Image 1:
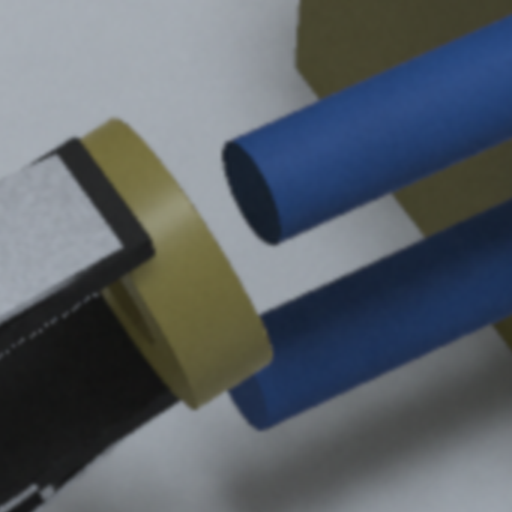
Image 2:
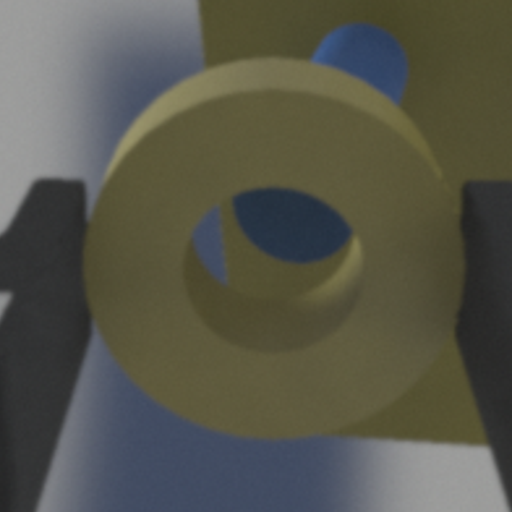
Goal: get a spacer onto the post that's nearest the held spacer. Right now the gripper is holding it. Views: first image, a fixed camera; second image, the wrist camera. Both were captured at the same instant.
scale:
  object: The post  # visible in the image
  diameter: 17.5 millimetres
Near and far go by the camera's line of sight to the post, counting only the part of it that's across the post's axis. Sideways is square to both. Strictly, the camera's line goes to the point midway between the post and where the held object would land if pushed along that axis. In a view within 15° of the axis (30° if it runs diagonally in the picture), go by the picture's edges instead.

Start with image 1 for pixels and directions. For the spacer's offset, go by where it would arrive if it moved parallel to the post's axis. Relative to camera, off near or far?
Near

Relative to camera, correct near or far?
Far

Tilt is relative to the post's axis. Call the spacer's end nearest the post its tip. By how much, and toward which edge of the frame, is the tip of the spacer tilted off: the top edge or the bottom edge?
8.1° toward the top edge

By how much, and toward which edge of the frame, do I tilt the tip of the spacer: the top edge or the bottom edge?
8.1° toward the bottom edge

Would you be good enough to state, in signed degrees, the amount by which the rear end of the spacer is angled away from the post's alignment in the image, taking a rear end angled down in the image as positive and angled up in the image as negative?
+8.1°

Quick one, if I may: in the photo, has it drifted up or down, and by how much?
Down, 3 mm

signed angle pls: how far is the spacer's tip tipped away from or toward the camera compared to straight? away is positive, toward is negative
-10.1°

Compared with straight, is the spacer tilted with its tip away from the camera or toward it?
It's tilted with its tip toward the camera.

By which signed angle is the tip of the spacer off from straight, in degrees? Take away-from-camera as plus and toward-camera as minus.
-10.1°
